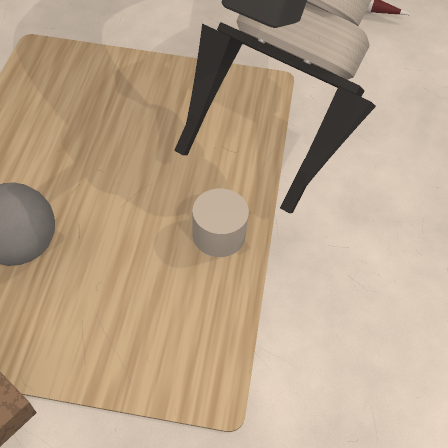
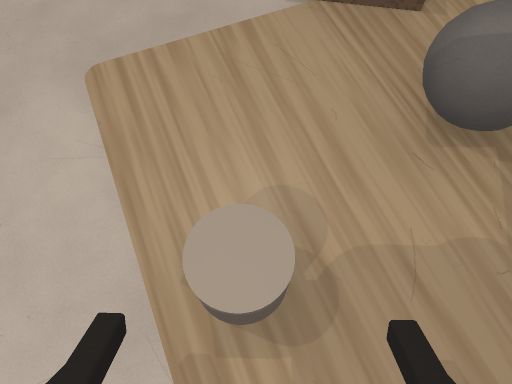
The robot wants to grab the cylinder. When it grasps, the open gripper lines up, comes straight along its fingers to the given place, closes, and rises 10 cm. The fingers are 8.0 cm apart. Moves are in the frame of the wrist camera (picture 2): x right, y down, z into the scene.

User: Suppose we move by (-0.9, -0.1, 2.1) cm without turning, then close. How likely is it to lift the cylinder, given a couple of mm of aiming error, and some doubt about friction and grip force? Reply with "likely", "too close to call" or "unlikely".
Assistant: too close to call

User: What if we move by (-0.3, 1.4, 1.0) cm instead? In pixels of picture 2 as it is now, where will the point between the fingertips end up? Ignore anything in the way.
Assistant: (247, 357)
